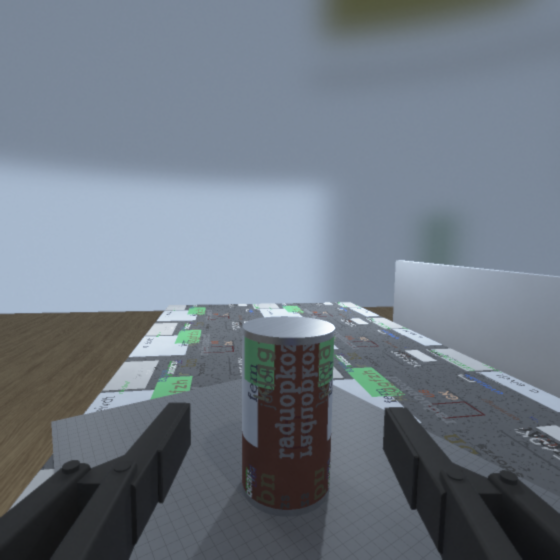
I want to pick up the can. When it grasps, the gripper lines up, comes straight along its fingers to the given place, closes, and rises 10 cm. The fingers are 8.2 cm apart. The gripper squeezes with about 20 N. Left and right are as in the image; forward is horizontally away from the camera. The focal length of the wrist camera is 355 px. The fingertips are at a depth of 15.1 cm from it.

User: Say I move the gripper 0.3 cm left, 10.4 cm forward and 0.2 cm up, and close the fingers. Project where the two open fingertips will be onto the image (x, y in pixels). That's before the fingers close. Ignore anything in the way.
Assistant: (222, 348) and (337, 350)

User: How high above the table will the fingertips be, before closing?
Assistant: 10.5 cm

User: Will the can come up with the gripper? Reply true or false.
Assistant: true

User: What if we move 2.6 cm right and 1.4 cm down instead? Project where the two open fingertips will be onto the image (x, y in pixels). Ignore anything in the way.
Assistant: (251, 456) and (443, 460)

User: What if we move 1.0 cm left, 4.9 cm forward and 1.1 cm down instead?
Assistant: (195, 398) and (339, 401)
